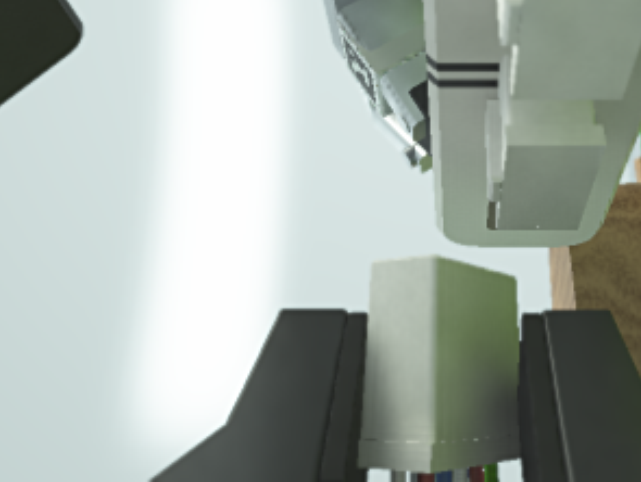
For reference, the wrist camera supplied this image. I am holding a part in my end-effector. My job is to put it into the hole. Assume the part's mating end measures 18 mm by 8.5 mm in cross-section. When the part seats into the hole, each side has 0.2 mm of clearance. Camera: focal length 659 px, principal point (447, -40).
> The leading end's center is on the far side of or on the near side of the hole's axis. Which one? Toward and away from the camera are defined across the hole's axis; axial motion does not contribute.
Near side
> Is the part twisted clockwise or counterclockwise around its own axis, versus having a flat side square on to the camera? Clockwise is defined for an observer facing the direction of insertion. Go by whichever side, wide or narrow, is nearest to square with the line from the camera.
Counterclockwise
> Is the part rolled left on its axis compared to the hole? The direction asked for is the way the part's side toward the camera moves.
Yes
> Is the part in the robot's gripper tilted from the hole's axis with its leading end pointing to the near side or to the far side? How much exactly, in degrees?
10.4 degrees to the near side
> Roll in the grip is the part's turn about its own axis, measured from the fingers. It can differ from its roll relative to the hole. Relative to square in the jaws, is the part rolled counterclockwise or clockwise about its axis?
Counterclockwise
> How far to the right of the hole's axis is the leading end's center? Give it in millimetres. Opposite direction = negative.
-9.2
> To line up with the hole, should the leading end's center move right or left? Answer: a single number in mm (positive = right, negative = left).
9.2
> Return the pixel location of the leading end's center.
(448, 268)
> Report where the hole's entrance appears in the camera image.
(519, 204)
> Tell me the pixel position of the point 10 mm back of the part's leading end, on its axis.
(447, 374)
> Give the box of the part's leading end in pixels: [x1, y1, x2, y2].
[367, 253, 518, 281]
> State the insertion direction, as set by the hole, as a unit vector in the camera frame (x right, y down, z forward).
[0.01, -0.73, 0.69]
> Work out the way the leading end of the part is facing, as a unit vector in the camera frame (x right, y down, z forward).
[0.01, -0.84, 0.55]
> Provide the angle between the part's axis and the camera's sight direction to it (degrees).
82.0
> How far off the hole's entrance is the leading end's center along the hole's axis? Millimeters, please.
13.6 mm
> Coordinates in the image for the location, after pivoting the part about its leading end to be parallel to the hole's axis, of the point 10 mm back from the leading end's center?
(447, 372)
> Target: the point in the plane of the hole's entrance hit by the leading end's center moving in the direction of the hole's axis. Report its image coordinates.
(448, 155)
